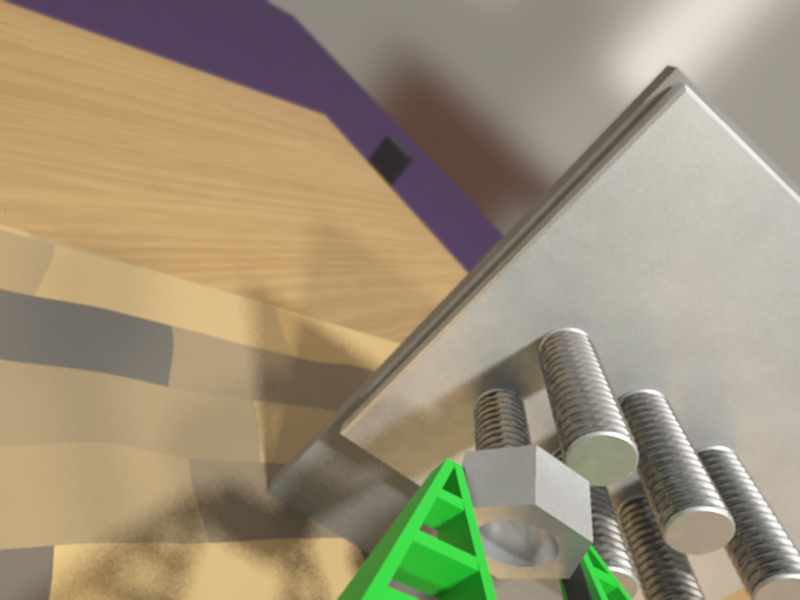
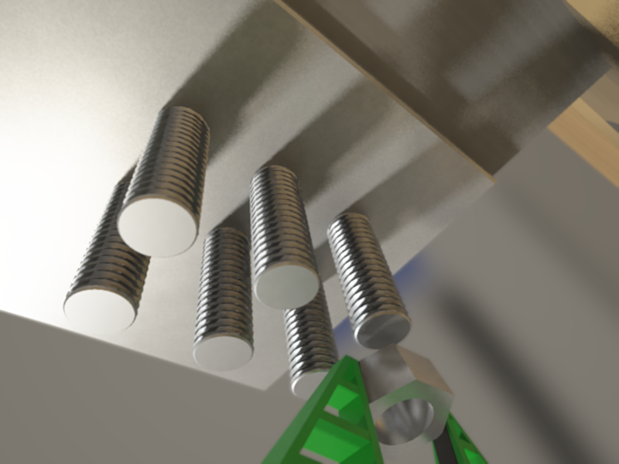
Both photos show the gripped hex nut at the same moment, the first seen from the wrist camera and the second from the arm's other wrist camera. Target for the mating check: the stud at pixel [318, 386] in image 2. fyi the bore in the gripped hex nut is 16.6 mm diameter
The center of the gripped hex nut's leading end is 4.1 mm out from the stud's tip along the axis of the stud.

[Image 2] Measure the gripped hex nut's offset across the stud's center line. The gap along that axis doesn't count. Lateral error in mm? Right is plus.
18 mm
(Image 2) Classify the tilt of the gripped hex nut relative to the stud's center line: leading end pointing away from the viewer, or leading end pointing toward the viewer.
away
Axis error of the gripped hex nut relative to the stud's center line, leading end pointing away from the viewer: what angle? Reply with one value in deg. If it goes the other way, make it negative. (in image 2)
9
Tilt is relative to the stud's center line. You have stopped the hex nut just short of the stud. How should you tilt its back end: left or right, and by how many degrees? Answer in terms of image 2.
Left, 9°
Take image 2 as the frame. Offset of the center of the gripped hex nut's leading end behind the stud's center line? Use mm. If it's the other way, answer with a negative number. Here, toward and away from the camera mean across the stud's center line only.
-1
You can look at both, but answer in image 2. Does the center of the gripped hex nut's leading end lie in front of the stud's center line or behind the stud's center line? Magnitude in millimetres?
1 mm in front
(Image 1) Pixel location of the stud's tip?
(602, 461)
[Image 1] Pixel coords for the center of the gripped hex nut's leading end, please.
(518, 485)
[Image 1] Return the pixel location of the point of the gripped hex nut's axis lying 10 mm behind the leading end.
(516, 527)
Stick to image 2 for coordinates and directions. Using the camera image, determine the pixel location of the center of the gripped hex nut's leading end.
(382, 383)
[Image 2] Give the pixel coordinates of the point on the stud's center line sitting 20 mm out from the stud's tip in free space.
(329, 456)
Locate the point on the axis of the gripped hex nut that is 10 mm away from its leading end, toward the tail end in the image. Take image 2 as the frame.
(398, 411)
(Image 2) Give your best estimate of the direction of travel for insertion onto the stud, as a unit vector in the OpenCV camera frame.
[-0.13, -0.61, 0.78]
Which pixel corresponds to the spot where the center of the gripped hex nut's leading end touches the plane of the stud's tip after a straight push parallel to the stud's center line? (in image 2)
(379, 370)
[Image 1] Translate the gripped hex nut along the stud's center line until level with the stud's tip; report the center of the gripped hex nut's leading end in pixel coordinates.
(516, 471)
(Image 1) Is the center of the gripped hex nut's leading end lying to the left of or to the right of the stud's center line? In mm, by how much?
18 mm left
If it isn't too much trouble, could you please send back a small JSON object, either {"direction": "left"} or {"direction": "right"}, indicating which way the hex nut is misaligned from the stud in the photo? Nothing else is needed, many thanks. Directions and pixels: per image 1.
{"direction": "left"}
